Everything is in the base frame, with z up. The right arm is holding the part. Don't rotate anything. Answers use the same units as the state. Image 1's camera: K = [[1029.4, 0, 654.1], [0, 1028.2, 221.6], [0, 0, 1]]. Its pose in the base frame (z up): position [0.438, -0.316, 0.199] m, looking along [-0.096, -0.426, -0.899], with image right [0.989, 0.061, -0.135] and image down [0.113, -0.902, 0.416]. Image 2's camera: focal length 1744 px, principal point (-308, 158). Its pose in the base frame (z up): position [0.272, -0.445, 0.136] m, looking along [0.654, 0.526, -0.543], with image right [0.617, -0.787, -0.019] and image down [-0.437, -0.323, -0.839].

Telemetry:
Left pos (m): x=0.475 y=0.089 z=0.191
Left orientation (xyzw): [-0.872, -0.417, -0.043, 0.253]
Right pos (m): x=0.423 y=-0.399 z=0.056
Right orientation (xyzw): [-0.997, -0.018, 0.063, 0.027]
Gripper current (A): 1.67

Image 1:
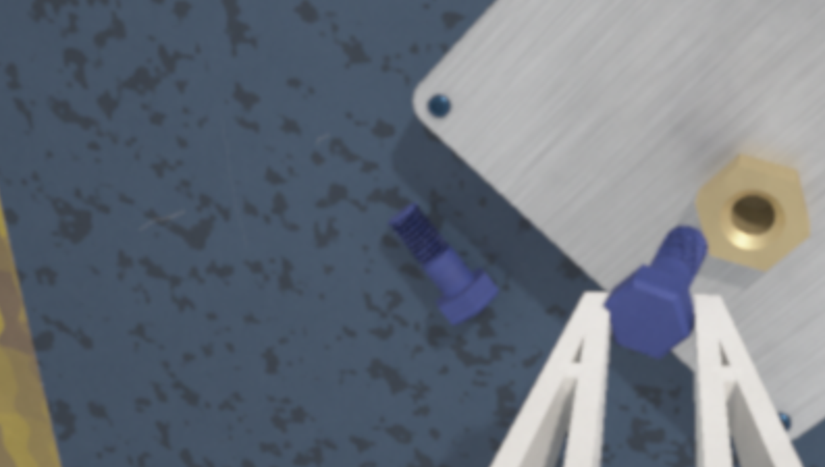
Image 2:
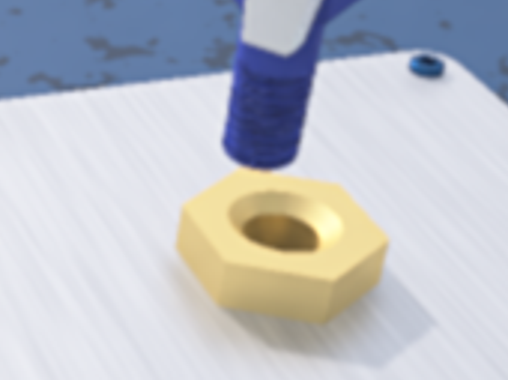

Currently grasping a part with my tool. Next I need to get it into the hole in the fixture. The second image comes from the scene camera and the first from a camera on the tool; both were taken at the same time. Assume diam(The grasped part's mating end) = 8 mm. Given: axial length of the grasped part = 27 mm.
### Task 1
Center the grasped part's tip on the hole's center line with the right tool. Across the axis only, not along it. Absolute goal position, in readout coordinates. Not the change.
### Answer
x=0.434 y=-0.400 z=0.056
